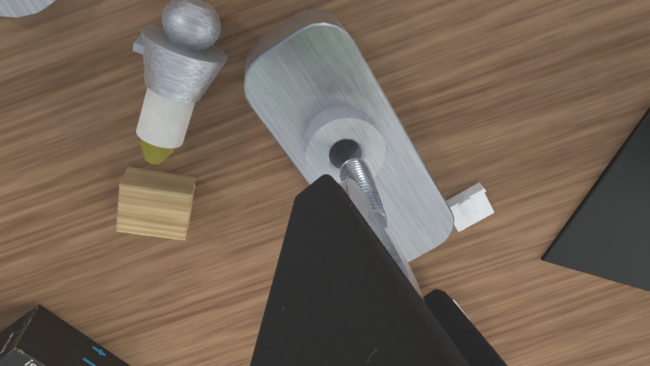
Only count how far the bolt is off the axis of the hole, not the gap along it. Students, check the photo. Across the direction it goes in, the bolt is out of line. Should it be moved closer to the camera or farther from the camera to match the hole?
Closer
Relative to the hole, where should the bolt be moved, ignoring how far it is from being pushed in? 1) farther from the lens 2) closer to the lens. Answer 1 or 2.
2
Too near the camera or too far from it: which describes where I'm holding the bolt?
Too far from it.
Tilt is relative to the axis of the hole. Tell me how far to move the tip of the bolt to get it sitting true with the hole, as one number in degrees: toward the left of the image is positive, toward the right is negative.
2°
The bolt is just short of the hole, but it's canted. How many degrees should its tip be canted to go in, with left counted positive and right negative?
+2°
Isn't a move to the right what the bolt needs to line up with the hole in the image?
No
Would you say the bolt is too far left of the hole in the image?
No
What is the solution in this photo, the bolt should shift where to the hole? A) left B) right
A
